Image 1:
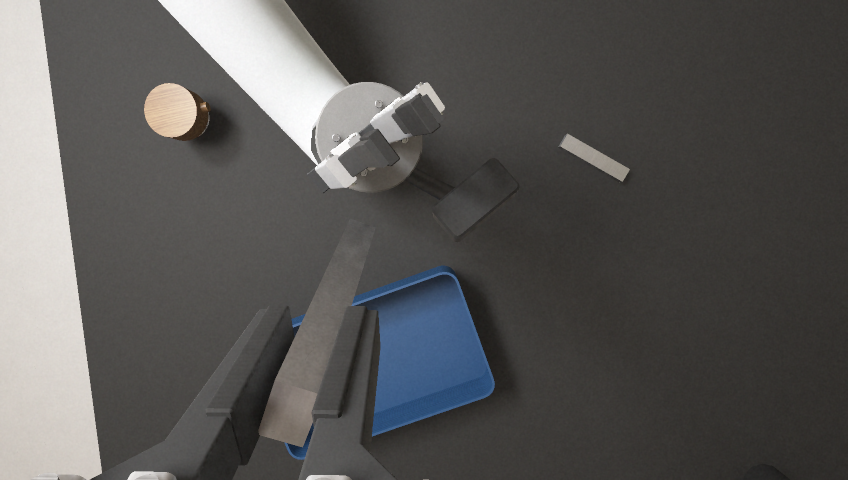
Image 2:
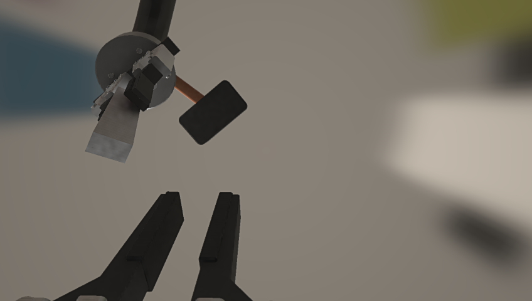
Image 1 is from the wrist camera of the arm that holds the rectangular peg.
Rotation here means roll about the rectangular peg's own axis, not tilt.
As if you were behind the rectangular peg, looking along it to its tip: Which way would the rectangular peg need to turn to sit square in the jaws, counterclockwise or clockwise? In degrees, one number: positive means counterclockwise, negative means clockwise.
22.2
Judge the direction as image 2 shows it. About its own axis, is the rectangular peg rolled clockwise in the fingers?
no
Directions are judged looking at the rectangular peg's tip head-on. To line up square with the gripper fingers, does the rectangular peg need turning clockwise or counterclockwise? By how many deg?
22.2 deg clockwise
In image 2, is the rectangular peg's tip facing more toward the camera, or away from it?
toward
